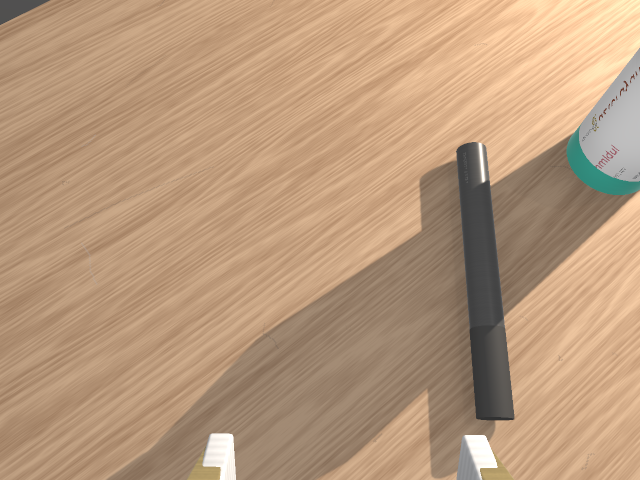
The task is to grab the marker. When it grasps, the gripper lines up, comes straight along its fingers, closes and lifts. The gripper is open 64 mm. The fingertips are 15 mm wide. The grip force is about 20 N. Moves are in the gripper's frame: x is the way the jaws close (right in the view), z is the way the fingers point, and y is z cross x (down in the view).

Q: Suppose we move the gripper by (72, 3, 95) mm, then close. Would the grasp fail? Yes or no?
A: Yes

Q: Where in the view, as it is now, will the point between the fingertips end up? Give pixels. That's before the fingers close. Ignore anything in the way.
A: (491, 307)
